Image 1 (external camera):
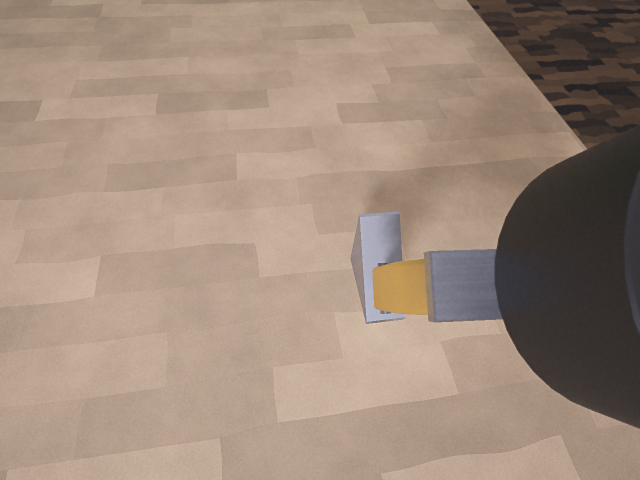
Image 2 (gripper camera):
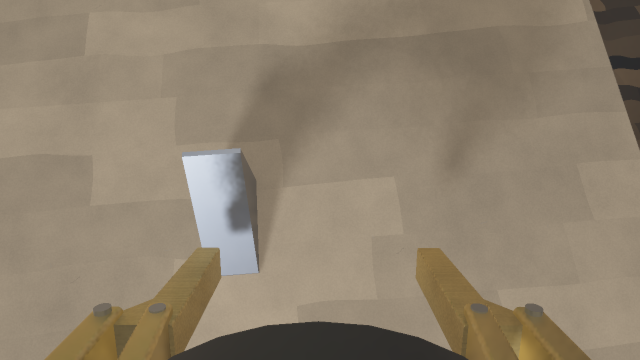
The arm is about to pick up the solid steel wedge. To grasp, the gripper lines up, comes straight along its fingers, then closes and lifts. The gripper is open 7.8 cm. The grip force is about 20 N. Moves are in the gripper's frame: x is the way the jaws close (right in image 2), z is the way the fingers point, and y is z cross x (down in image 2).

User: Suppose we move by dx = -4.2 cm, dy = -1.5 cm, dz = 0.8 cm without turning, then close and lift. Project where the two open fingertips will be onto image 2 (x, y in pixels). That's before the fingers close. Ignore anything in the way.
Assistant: [119, 221] and [310, 222]

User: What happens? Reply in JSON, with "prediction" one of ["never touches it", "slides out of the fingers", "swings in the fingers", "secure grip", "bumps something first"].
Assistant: {"prediction": "never touches it"}

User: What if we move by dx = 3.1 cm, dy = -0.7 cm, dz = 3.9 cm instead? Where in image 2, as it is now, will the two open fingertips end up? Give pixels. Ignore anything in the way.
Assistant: [303, 215] and [463, 215]
